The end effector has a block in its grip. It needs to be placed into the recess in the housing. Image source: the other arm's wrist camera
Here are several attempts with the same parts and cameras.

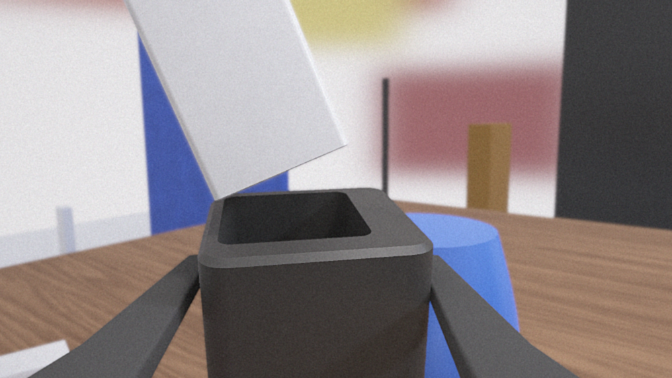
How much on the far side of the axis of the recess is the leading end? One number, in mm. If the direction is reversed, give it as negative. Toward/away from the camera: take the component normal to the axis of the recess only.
1.4
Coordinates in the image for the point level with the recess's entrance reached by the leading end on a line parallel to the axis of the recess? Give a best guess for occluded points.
(283, 212)
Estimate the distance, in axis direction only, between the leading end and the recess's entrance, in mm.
11.9

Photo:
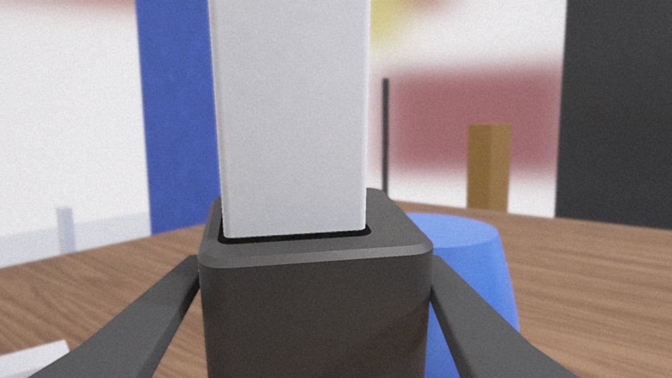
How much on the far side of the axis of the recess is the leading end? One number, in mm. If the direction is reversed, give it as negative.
0.0
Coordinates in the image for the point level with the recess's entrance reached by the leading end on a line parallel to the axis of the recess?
(290, 213)
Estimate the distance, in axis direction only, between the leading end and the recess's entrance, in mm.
0.7

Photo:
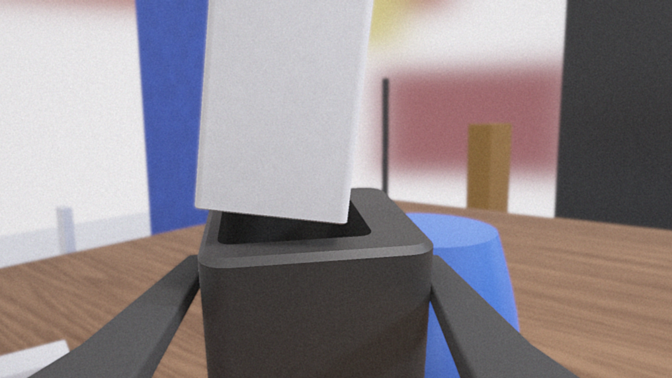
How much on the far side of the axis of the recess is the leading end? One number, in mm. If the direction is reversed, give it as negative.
-6.0
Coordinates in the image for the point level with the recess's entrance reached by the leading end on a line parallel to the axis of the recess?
(278, 222)
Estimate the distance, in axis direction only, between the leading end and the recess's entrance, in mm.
5.3

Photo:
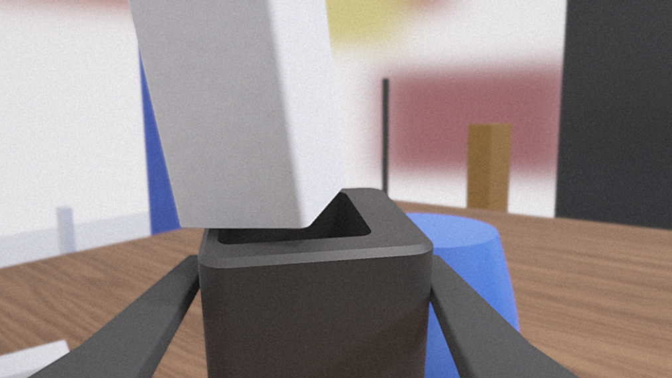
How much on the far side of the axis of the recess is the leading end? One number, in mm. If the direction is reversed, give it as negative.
-1.7
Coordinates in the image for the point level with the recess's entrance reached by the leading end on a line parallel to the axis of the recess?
(270, 216)
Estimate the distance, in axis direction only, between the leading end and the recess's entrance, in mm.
3.7

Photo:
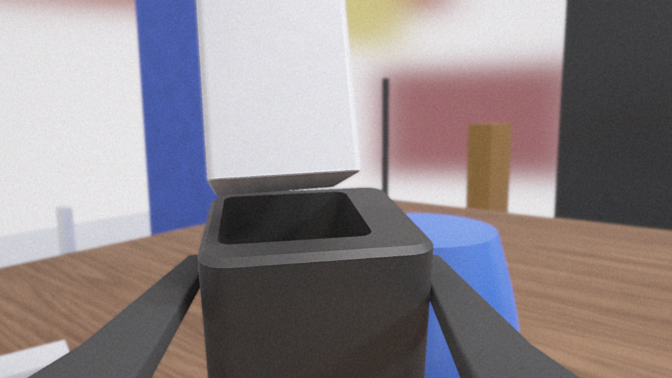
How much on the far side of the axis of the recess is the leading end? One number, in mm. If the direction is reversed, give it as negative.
-5.9
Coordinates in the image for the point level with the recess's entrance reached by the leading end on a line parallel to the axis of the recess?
(282, 222)
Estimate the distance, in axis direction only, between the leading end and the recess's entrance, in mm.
10.0

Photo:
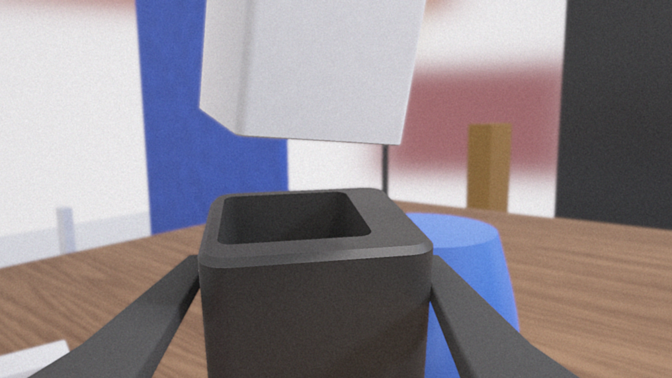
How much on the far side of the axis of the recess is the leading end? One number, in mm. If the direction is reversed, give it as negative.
-19.9
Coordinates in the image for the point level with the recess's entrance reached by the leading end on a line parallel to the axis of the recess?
(296, 243)
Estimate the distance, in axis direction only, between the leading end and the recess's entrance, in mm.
26.7

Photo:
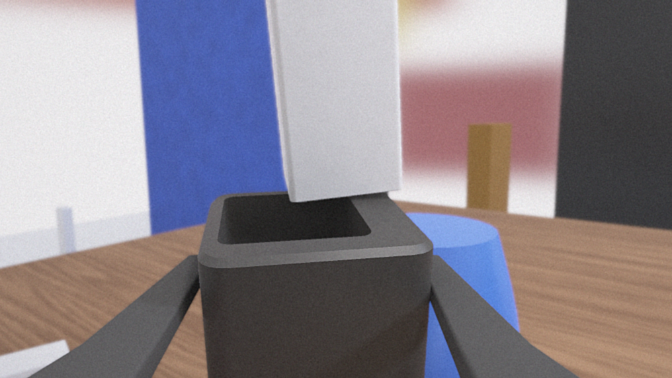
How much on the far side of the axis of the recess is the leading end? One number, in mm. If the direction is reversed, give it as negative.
27.1
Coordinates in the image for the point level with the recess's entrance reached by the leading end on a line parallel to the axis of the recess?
(338, 185)
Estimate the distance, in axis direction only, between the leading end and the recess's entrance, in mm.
1.5

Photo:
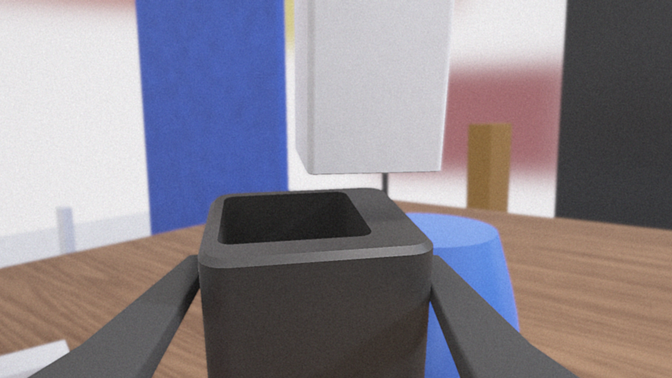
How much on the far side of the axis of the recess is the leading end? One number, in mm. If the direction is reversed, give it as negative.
6.7
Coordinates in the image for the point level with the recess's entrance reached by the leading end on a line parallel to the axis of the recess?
(360, 205)
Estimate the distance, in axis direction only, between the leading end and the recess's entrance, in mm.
13.5
